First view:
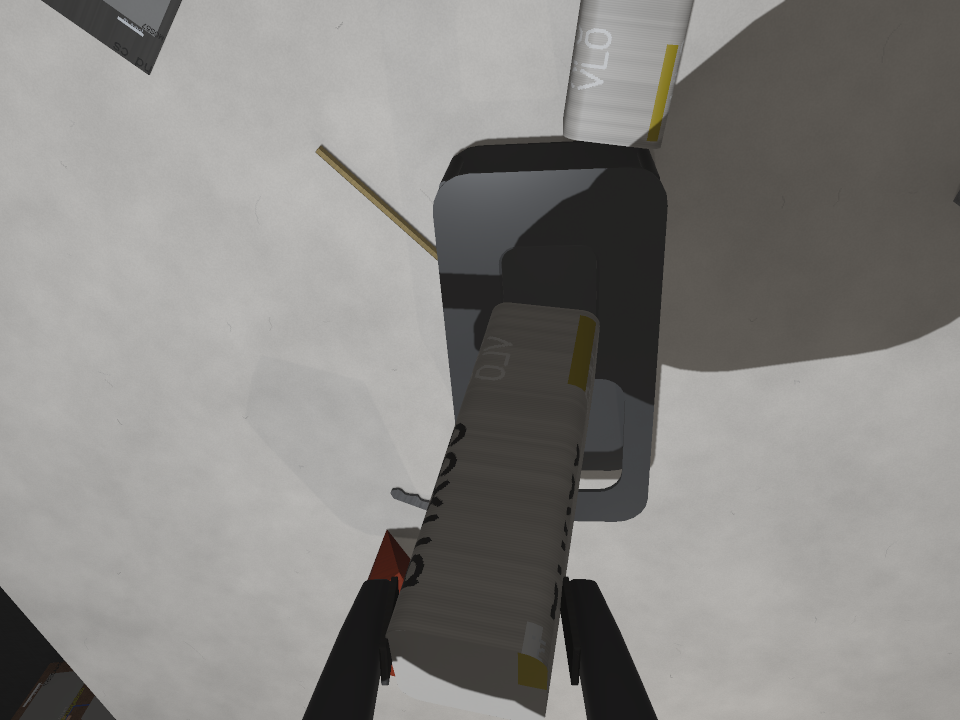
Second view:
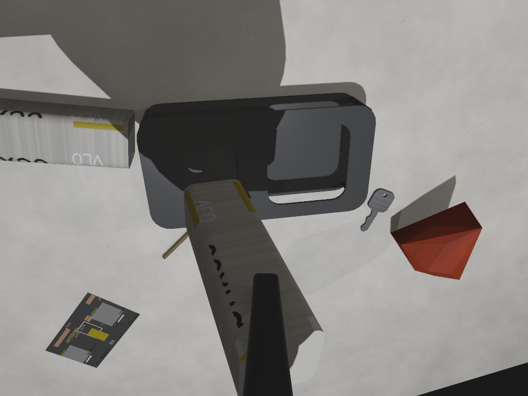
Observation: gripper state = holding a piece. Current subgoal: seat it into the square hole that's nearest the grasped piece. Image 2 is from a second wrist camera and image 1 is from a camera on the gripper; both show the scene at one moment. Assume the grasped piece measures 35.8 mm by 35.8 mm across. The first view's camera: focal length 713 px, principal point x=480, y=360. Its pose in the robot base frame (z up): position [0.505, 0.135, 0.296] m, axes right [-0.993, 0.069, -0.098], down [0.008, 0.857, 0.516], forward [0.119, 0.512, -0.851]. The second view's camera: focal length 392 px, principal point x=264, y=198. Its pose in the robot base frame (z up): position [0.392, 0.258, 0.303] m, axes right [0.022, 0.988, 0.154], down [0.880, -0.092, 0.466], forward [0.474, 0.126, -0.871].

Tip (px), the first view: x=544, y=347
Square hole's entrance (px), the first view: x=549, y=291
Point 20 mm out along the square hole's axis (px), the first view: x=548, y=315
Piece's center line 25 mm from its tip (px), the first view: x=532, y=399
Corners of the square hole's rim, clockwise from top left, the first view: x=500, y=249, x=597, y=246, x=595, y=332, x=505, y=333
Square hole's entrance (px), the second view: x=211, y=174
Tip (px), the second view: x=213, y=205
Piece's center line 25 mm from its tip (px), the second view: x=223, y=230
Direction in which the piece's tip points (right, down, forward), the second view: [-0.34, -0.55, 0.76]
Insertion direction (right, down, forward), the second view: [-0.15, -0.47, 0.87]
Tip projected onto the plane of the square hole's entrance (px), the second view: x=210, y=175
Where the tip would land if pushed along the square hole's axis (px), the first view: x=546, y=289
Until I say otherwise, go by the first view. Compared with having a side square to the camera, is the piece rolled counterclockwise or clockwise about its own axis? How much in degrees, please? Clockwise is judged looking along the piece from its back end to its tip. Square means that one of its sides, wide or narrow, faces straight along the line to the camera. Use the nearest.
8.5° counterclockwise
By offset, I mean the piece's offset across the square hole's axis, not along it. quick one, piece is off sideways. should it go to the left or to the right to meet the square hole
to the right
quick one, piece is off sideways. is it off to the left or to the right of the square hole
to the left
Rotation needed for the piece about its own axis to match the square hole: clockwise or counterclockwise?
Counterclockwise
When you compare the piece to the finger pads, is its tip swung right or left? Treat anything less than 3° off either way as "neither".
Right
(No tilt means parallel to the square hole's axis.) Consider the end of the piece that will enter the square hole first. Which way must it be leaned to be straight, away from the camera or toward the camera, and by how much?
Away from the camera, 11.4°
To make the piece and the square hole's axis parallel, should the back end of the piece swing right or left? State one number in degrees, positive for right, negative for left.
7.1
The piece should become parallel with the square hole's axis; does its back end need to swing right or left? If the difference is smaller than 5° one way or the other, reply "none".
Right
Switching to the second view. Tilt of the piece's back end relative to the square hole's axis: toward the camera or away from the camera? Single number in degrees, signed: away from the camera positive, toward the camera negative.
7.8
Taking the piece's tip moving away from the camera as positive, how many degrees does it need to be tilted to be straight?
7.8°
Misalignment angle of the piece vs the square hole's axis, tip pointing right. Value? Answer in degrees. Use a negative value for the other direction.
-10.9
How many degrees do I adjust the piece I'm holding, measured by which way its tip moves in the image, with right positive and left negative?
10.9°
